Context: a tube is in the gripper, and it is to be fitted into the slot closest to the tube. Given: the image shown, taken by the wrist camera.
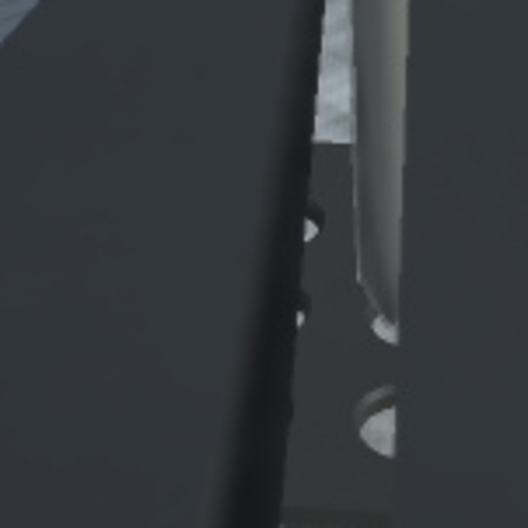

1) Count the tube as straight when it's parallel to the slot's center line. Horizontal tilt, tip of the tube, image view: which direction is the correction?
Left
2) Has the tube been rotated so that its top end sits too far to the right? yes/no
no
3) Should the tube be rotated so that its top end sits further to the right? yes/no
yes
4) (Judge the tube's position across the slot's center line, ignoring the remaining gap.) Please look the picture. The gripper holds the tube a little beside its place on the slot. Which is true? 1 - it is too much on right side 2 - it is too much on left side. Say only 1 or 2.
2
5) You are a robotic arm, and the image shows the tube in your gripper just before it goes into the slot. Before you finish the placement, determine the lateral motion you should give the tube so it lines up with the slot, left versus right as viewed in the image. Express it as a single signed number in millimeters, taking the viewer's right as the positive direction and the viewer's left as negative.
+1.8 mm
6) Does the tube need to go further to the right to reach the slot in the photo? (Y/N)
Y
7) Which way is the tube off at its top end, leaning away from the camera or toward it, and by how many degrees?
Toward the camera, 4°
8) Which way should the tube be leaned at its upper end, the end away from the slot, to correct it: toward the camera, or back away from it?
Back away from it
